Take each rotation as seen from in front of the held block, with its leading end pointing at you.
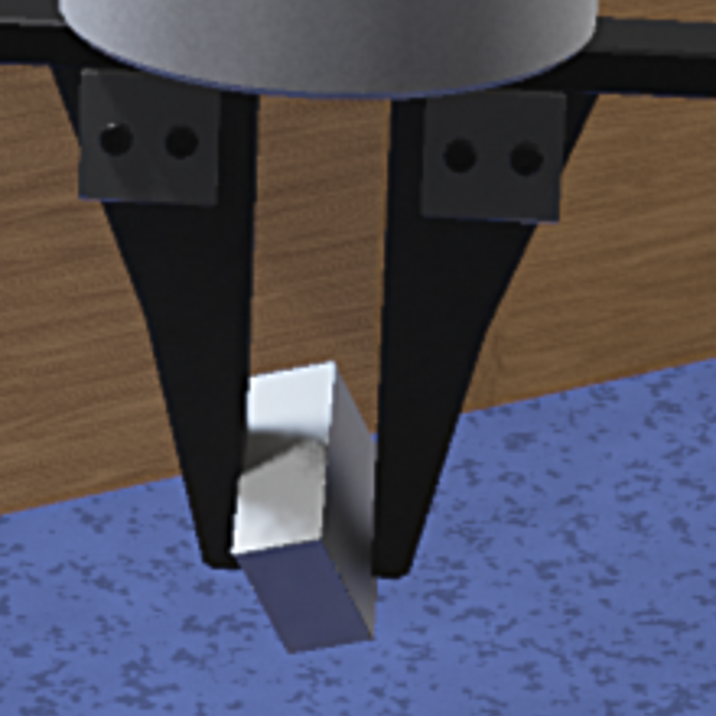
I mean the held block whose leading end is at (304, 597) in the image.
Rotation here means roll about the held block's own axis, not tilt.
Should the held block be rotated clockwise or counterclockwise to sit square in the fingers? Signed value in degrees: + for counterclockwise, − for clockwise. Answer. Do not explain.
-19.7
